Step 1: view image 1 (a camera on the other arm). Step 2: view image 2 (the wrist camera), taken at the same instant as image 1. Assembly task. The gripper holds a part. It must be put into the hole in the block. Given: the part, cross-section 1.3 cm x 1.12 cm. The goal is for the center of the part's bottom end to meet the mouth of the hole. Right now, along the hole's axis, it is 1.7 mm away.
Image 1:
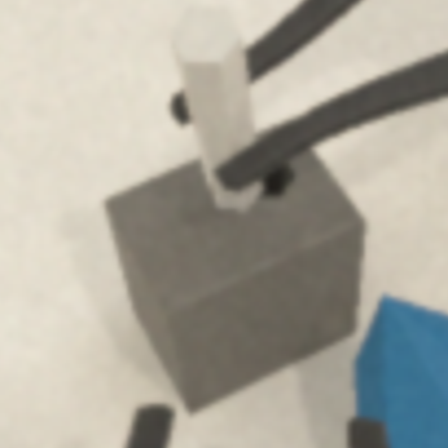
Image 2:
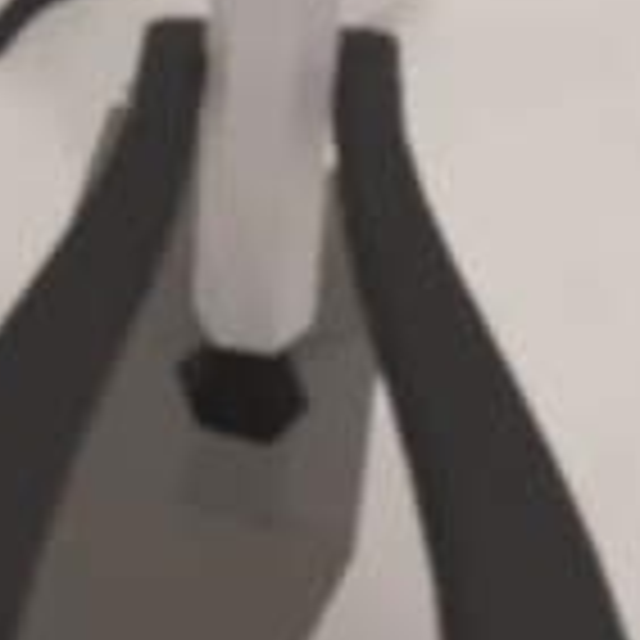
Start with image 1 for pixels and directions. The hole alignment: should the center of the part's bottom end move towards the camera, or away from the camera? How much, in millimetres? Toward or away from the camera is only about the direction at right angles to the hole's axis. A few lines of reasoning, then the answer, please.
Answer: Image 1: leading end at (235, 187), hole at (265, 175)
Image 2: leading end at (253, 315), hole at (243, 386)
Let g be the gap along the axis, d the offset away from image 1's camera, and s the offset to the right in image 1
s ≈ -7.3 mm
In image 1 it looks -2.3 mm out along the axis: 0.62 g + 0.78 d + 0.02 s = -2.3
In image 2 it looks 7.3 mm out along the axis: 0.64 g - 0.21 d - 0.74 s = 7.3
Solving: g = 1.6 mm, d = -4.1 mm
Final answer: away, 4.1 mm
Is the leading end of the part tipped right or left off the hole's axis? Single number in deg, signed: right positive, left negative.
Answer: 2
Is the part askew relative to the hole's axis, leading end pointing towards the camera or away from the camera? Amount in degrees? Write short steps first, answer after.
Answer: Leading end at (235, 187)
50 mm back along its center line: (215, 89)
If it were straight, that would be at (222, 33)
The difference has a component of 48.2 px towards the camera
At about 3.6 px/mm, that's 48.2 / 3.6 = 13.4 mm
Its rear end leans asin(13.4 / 50) = 16° that way, so its leading end points away from the camera
Final answer: away, 16°
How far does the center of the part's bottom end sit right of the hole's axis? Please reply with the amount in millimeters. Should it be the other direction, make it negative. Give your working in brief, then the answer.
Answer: Leading end at (235, 187), hole at (265, 175)
Gap along the axis ≈ 1.7 mm
Pushed straight in, it lands at (235, 191)
Its miss has a component of 30.5 px left
Scale that way ≈ 4.15 px/mm
Offset = 30.5 / 4.15 = 7.3 mm
Final answer: -7.3
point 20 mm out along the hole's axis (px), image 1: (262, 120)
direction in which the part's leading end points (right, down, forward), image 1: [-0.01, 0.22, 0.98]
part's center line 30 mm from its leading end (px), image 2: (269, 79)
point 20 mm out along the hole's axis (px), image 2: (295, 261)
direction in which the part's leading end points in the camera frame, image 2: [-0.09, 0.89, 0.44]
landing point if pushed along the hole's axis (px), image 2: (249, 325)
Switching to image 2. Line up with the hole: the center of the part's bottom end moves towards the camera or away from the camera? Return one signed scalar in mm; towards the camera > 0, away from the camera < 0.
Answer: 8.2
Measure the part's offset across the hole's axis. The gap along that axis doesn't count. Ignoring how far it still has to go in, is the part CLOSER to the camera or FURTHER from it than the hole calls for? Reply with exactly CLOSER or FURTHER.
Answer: FURTHER
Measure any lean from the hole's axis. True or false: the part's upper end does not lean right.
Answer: true
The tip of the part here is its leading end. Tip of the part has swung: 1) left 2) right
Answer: 2
